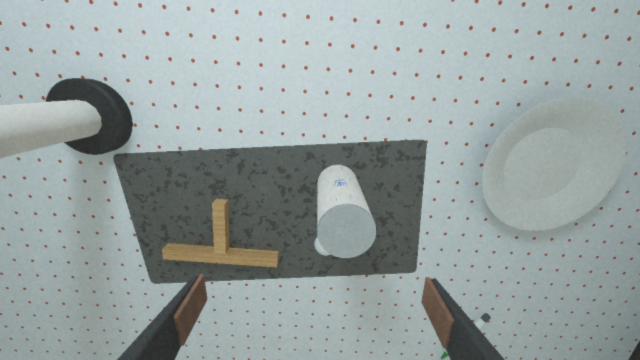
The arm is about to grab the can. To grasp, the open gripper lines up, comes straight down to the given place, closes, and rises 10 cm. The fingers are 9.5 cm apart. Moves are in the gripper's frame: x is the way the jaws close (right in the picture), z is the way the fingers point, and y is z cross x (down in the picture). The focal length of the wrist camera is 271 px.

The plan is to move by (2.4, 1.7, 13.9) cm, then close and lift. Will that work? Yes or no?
No

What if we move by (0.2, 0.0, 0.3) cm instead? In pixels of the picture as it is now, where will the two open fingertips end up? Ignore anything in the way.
(213, 282) and (424, 284)

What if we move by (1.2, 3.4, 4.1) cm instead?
(257, 284) and (409, 286)

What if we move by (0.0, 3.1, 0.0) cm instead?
(213, 339) and (413, 341)

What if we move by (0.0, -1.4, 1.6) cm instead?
(216, 238) and (414, 241)

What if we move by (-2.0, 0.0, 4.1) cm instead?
(199, 237) and (362, 239)

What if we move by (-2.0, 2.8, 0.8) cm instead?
(178, 321) and (368, 323)

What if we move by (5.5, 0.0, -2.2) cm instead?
(333, 331) and (593, 334)

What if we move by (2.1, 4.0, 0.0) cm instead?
(258, 353) and (453, 355)
